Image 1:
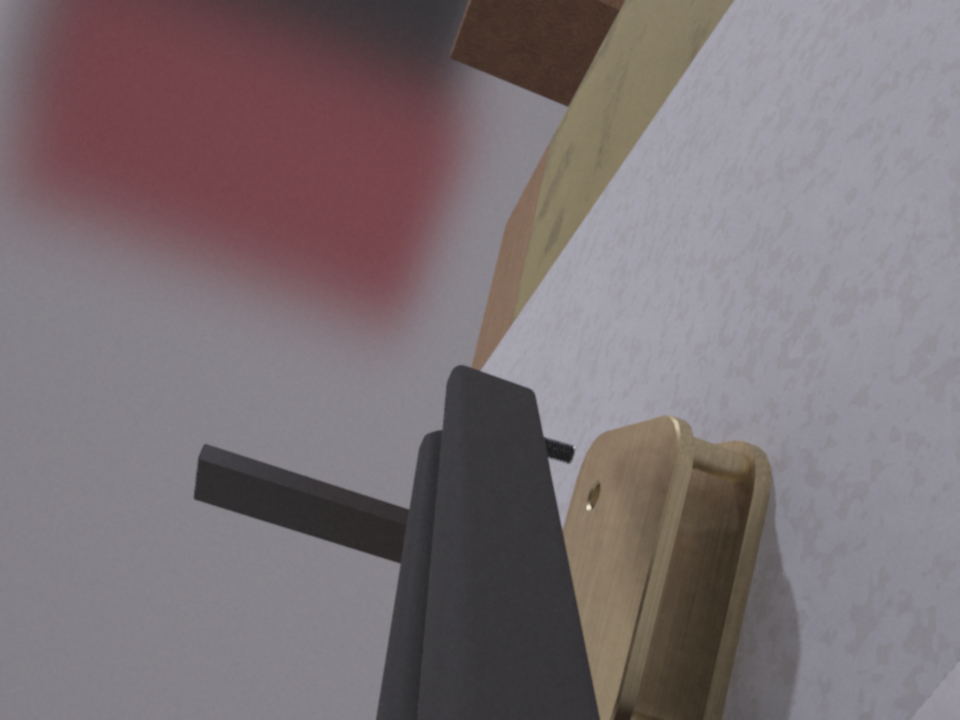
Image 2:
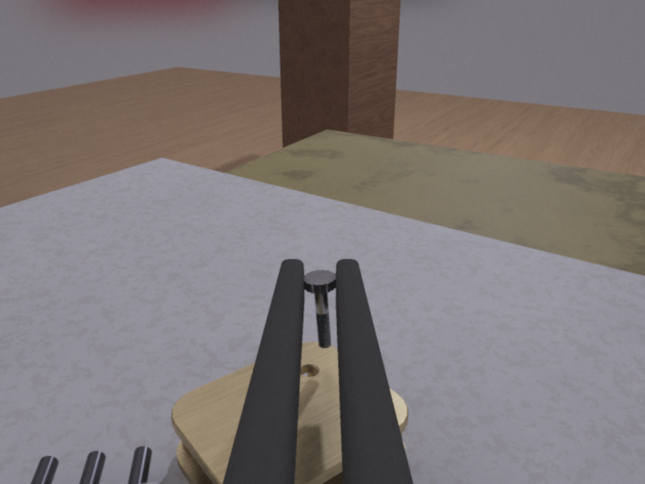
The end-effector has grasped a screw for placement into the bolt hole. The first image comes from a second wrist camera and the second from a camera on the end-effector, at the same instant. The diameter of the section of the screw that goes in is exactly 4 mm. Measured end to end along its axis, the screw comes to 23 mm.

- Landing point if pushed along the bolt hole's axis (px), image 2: (324, 362)
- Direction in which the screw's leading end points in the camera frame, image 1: [0.95, 0.29, 0.10]
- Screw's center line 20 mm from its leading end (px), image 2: (320, 285)
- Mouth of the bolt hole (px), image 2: (309, 370)
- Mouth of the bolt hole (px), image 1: (593, 495)
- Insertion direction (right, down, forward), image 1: [0.93, 0.33, 0.16]
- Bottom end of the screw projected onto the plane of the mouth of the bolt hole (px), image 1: (601, 465)
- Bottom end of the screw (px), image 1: (572, 455)
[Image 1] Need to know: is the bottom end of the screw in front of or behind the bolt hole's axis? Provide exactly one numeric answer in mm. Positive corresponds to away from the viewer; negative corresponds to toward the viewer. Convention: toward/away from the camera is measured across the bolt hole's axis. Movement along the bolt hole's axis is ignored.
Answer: +1
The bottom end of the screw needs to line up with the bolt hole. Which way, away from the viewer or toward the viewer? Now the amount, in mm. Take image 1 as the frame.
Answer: Toward, 1 mm
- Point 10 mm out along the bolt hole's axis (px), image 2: (308, 342)
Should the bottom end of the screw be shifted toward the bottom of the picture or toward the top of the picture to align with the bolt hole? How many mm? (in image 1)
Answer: Down, 6 mm
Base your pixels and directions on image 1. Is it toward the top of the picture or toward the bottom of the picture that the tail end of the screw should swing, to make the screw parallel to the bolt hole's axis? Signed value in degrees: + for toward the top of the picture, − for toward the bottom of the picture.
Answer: +2
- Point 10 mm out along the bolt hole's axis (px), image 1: (545, 479)
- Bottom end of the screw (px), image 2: (324, 345)
